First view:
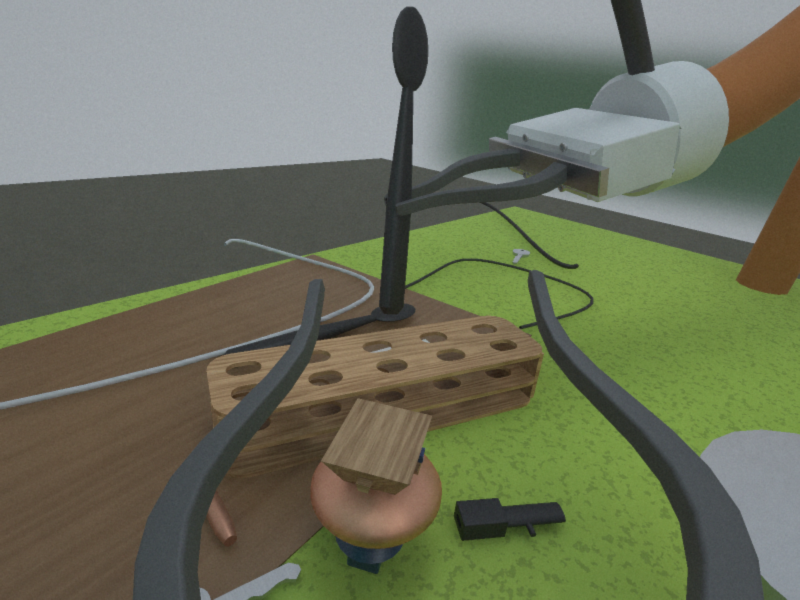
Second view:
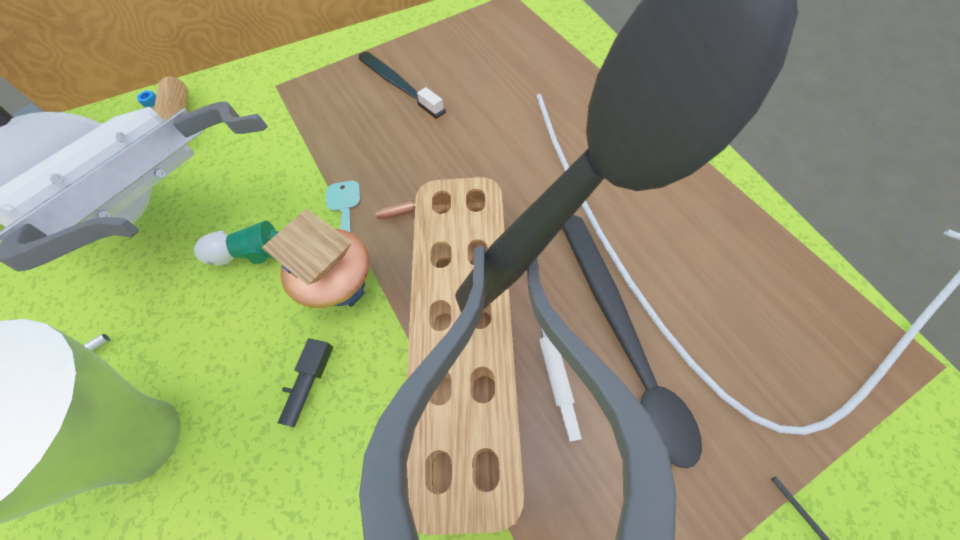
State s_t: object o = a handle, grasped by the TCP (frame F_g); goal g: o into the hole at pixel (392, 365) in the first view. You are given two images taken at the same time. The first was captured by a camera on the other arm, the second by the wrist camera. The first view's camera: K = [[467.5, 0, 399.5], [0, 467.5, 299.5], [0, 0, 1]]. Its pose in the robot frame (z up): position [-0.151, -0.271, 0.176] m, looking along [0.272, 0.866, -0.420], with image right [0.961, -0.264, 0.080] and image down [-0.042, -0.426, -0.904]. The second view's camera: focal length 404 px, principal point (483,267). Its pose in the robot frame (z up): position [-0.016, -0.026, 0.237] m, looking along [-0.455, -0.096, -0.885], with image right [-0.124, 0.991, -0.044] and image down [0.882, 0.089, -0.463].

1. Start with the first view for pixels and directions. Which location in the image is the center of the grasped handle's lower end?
(390,313)
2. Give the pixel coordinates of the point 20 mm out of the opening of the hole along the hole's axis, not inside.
(394,333)
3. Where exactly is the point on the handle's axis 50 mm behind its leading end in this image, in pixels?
(397,221)
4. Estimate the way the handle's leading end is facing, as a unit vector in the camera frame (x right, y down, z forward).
[-0.08, 0.99, 0.09]
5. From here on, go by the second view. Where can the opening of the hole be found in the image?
(440,315)
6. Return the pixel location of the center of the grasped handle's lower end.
(465,304)
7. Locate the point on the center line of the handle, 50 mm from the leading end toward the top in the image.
(497,269)
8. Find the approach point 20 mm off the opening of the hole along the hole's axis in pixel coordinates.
(434,300)
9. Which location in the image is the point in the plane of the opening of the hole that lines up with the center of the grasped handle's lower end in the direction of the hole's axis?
(469,321)
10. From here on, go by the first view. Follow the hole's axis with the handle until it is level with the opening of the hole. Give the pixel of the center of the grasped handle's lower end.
(387,350)
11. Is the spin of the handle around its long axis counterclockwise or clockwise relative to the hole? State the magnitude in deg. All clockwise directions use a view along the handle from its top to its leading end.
counterclockwise, 21°
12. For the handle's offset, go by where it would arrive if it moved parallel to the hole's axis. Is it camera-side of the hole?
No.
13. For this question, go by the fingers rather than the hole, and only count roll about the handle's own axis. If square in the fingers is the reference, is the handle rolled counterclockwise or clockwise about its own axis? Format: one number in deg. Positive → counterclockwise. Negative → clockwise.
+21
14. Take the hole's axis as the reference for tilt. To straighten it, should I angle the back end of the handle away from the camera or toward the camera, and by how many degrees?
Toward the camera, 20 degrees
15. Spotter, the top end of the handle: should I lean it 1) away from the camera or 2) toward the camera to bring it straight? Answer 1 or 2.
2
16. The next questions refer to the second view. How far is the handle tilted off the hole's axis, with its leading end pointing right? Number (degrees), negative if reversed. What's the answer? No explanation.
-15
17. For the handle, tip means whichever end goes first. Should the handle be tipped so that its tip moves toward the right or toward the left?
Its tip should move toward the right.
